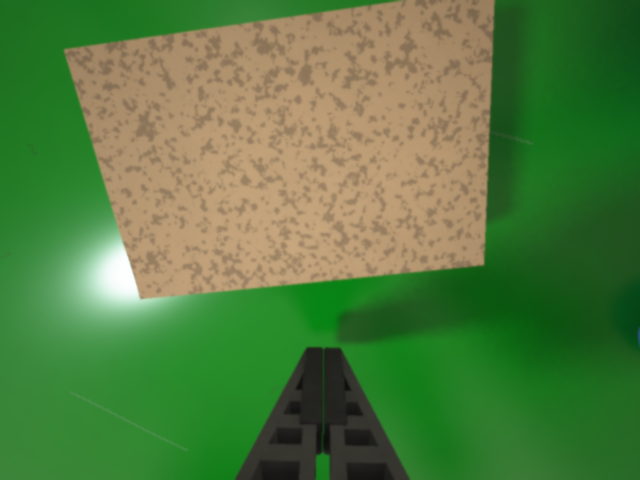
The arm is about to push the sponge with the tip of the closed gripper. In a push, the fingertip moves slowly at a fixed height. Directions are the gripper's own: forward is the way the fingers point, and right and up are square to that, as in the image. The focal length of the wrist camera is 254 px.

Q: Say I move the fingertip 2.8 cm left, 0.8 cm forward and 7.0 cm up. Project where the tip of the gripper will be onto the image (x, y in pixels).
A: (228, 148)

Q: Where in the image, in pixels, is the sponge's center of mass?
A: (297, 168)

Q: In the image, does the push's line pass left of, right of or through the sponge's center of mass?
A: Left of it

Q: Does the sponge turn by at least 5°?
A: Yes.

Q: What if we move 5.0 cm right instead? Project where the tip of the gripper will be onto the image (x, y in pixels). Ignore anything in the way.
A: (467, 363)

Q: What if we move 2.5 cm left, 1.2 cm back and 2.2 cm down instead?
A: (247, 437)

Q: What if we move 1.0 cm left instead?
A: (296, 360)
